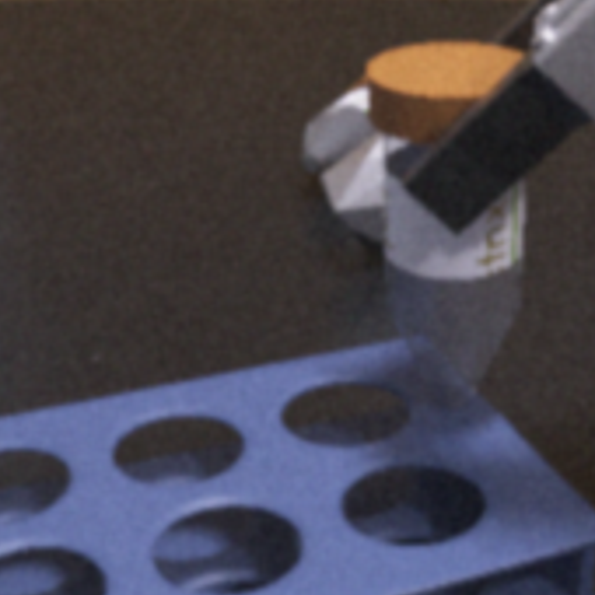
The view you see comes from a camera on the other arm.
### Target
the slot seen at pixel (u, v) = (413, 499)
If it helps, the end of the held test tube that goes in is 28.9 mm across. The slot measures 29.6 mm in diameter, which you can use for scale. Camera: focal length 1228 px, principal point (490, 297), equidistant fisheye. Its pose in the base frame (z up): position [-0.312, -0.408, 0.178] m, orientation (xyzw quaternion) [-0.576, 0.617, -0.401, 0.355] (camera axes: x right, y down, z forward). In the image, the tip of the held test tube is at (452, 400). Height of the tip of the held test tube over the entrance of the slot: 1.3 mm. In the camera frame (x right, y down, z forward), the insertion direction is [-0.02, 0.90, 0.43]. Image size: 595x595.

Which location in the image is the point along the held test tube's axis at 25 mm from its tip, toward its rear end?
(453, 304)

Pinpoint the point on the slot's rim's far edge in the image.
(414, 460)

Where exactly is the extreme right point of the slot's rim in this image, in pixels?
(486, 499)

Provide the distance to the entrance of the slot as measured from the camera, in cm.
24.8 cm

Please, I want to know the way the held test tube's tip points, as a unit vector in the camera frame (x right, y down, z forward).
[-0.02, 0.88, 0.48]

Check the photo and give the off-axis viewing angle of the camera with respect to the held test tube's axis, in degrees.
57

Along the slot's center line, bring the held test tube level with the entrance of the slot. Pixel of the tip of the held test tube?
(452, 405)

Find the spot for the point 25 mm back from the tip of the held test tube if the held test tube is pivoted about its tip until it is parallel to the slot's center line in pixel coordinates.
(454, 300)

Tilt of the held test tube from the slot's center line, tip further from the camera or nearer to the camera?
Further

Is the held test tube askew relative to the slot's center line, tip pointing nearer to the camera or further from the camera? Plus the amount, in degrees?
3 degrees further

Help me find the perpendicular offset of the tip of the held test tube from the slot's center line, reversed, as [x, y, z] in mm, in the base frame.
[-37.6, 10.2, 0.0]

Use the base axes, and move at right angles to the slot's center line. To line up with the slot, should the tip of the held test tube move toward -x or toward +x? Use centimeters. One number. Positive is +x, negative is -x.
-3.8

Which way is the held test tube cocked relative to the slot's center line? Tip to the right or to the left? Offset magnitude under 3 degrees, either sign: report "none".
none

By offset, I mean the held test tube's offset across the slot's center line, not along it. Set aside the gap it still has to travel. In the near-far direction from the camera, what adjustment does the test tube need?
Move it nearer the camera.

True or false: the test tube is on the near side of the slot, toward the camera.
False

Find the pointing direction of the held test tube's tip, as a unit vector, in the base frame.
[0.06, -0.01, -1.00]

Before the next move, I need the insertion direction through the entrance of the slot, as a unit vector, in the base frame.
[0.00, 0.00, -1.00]
